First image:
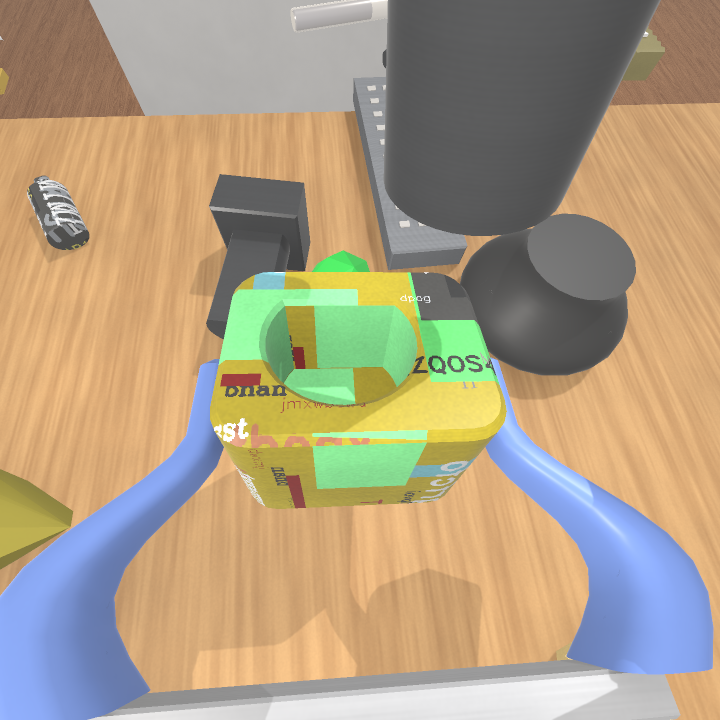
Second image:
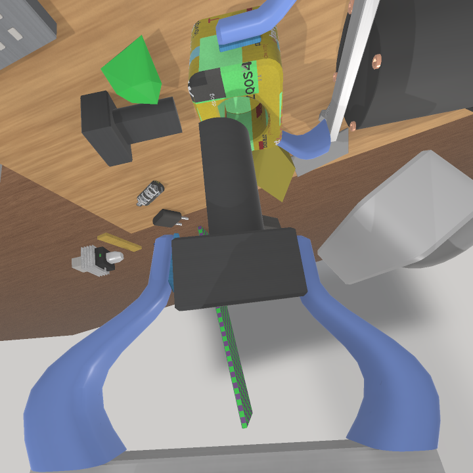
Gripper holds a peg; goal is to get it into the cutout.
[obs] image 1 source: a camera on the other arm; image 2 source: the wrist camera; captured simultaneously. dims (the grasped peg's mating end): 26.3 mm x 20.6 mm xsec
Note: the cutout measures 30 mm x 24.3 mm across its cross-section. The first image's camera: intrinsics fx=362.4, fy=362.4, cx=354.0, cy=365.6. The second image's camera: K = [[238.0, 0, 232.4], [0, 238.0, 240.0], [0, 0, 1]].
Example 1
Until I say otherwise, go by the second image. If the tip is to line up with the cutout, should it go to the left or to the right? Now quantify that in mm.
right, 10.3 mm
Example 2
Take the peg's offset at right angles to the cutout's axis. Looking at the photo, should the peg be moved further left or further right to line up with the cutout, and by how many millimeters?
Further right, 10.3 mm
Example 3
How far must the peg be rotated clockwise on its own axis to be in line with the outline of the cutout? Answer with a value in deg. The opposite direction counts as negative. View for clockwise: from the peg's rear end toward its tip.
-14
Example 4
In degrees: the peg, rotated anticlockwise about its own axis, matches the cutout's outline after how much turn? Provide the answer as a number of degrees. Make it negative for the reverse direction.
+14
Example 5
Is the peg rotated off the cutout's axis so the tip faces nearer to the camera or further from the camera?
nearer
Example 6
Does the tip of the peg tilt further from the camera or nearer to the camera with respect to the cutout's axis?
nearer
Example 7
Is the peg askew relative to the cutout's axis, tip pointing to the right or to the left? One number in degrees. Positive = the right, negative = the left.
-6
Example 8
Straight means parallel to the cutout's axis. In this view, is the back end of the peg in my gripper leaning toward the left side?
No
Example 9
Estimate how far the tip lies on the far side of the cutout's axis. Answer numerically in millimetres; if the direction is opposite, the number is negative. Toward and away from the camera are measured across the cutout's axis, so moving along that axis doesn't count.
-17.5
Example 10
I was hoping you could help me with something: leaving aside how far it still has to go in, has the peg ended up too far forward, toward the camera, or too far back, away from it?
forward
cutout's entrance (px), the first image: [342, 335]
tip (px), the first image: [471, 177]
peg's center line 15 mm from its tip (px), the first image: [501, 51]
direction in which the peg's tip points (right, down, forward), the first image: [0.05, 0.52, 0.86]
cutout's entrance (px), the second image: [239, 123]
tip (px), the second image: [218, 141]
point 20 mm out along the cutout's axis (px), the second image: [241, 154]
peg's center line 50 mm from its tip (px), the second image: [232, 257]
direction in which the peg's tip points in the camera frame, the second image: [-0.12, -0.96, 0.26]
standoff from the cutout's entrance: 27.7 mm
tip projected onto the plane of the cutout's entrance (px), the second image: [218, 93]
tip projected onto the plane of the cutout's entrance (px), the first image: [430, 309]
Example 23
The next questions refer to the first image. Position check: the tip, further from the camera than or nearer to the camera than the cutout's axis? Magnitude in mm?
further, 11.5 mm
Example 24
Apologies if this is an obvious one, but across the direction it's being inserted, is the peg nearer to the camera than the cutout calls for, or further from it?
further
